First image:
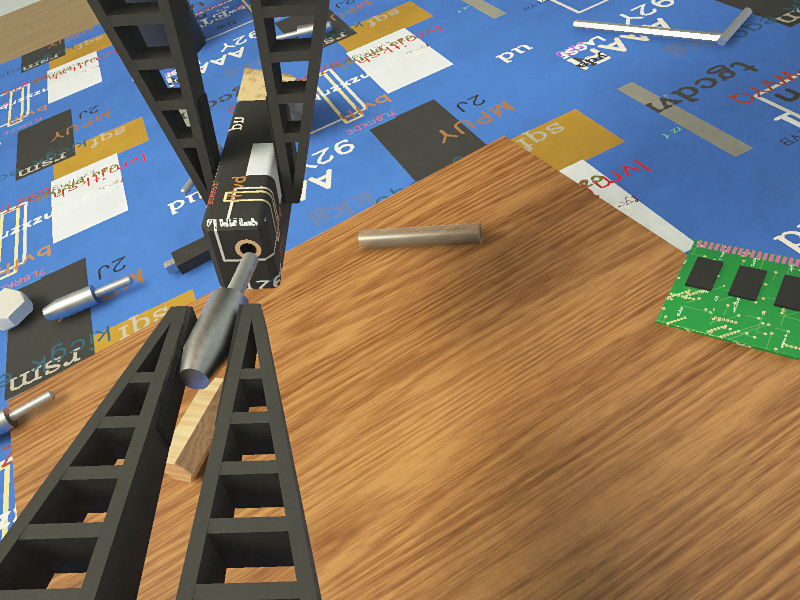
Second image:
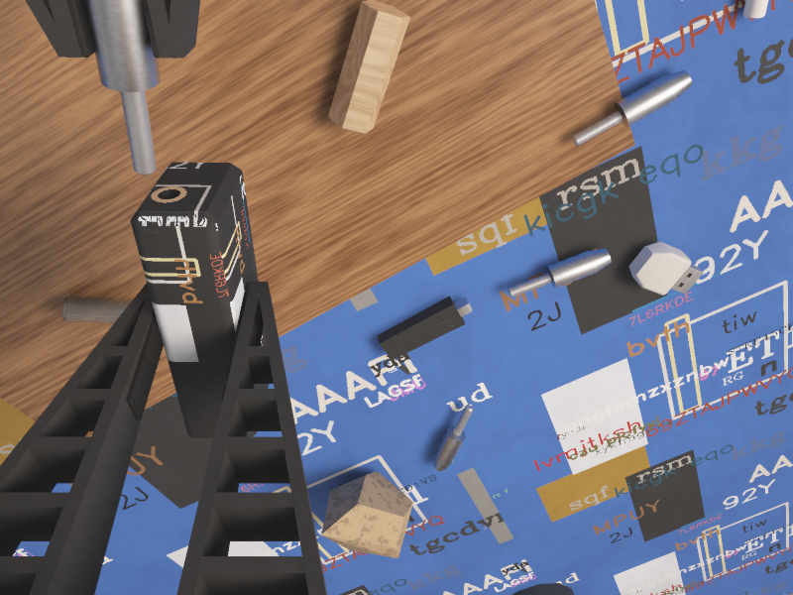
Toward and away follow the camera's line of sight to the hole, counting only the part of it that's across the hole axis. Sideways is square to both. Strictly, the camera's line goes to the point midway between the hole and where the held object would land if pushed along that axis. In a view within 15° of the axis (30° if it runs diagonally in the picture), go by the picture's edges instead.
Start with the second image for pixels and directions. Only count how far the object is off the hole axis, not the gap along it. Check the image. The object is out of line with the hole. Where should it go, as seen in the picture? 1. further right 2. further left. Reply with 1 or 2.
1
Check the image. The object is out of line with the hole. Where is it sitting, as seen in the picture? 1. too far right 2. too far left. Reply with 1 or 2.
2
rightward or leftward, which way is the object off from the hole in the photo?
leftward
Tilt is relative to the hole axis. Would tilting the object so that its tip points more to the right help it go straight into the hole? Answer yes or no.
yes
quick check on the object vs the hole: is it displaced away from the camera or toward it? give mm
toward the camera, 1.8 mm
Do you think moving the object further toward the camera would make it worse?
Yes
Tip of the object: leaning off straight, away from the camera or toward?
Away
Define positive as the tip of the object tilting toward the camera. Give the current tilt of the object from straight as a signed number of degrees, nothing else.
-9
